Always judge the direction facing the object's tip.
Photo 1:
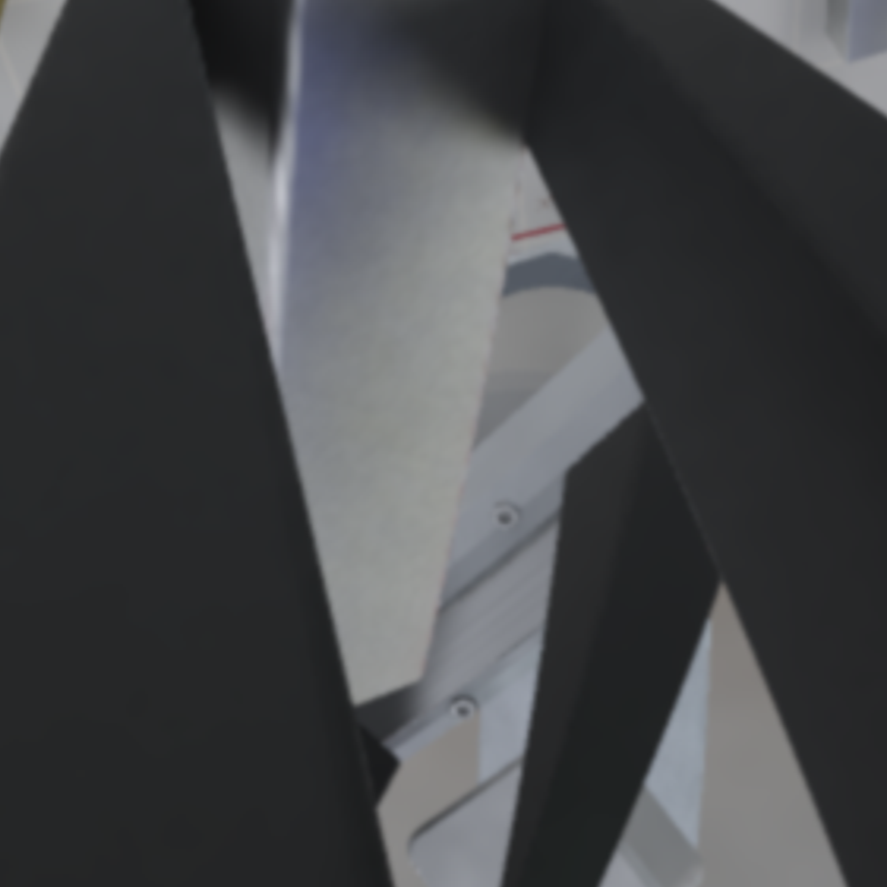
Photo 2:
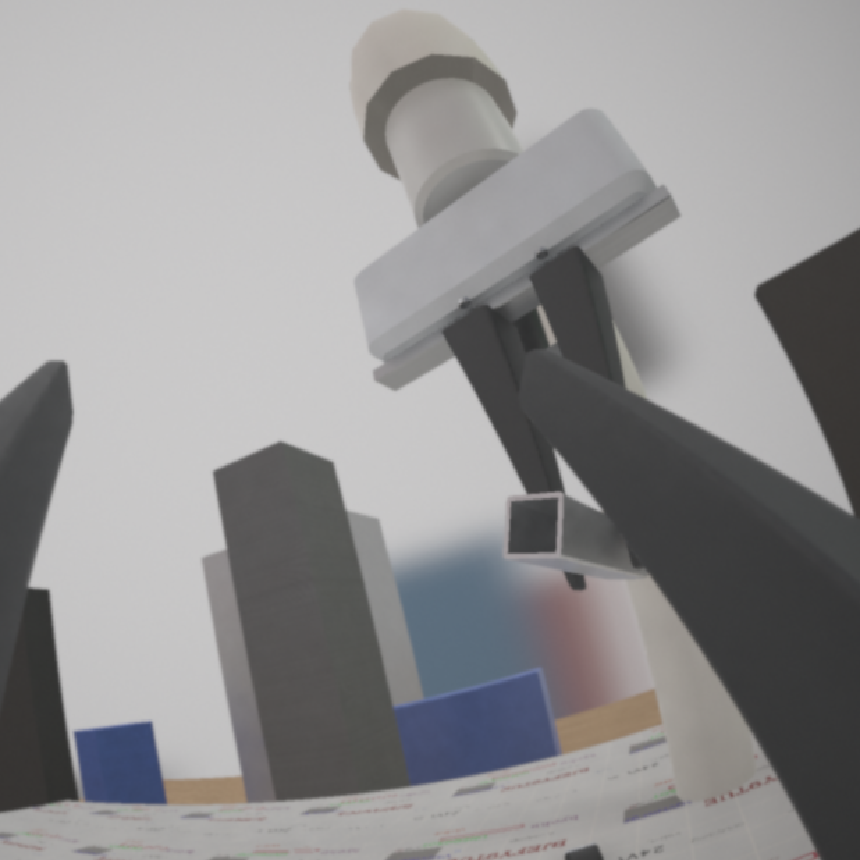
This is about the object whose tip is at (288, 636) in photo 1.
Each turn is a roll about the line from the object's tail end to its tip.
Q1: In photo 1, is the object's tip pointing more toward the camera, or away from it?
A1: Away

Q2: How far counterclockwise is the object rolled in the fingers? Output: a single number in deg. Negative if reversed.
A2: -18
